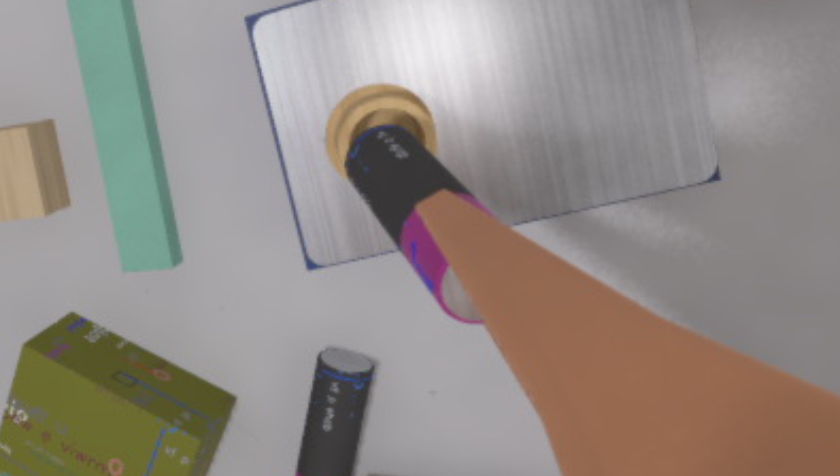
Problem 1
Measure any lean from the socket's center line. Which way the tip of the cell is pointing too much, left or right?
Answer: It points too much to the left.
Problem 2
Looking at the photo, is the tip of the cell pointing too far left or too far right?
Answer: It's pointing too far left.
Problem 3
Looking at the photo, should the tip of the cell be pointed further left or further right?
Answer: It should be pointed further right.
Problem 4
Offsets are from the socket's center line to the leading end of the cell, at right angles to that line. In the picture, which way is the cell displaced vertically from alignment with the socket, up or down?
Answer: Down
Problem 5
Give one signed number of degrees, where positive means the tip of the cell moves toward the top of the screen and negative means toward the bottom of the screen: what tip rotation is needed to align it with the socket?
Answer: -13.5
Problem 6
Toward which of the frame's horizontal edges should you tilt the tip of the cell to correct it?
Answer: Toward the bottom edge
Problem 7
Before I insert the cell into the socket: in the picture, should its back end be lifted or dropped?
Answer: Lifted
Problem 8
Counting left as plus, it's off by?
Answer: 2 mm
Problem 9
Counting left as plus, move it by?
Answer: -2 mm
